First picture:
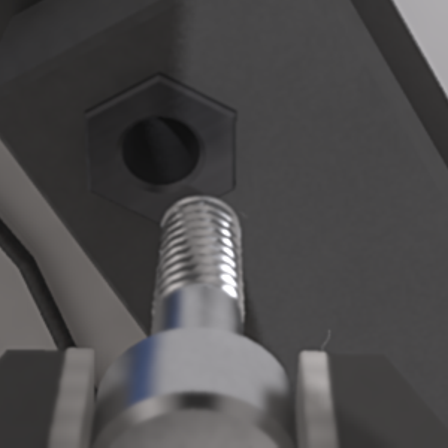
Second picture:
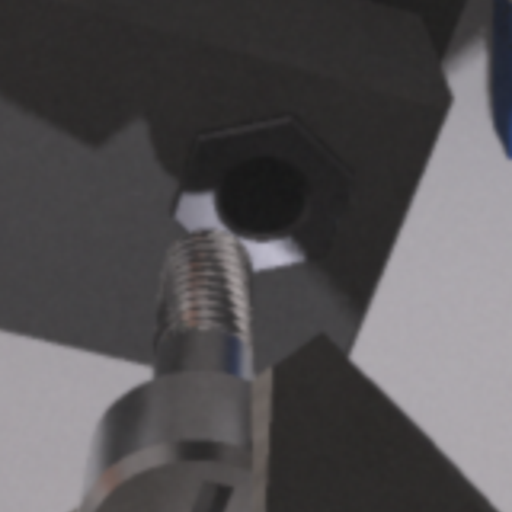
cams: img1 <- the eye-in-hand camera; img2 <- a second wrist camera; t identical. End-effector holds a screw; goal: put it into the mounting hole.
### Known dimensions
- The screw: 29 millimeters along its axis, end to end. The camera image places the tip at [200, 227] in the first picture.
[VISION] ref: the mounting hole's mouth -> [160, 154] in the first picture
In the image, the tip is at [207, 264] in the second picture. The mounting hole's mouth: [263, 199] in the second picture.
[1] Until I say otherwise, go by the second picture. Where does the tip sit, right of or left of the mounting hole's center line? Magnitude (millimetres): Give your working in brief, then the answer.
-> Tip at [207, 264], mounting hole at [263, 199]
Gap along the axis ≈ 8.9 mm
Pushed straight in, it lands at [210, 209]
Its miss has a component of 52.4 px left
Scale that way ≈ 10.4 px/mm
Offset = 52.4 / 10.4 = 5.0 mm
Answer: Left, 5.0 mm

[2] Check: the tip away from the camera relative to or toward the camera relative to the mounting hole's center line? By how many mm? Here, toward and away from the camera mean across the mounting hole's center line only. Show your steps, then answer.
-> The second picture: tip at [207, 264], mounting hole at [263, 199]
The first picture: tip at [200, 227], mounting hole at [160, 154]
Let g be the gap along the axis, d the offset away from the second picture's camera, and s the offset to the right in the second picture
s ≈ -5.0 mm
In the second picture it looks 5.4 mm out along the axis: 0.53 g + 0.85 d + 0.04 s = 5.4
In the first picture it looks 6.6 mm out along the axis: 0.54 g - 0.67 d - 0.51 s = 6.6
Solving: g = 8.8 mm, d = 1.1 mm
Answer: Away, 1.1 mm
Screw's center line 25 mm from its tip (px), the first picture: [194, 436]
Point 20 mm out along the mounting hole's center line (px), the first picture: [147, 282]
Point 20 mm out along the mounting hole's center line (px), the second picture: [267, 337]
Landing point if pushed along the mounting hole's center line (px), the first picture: [202, 176]
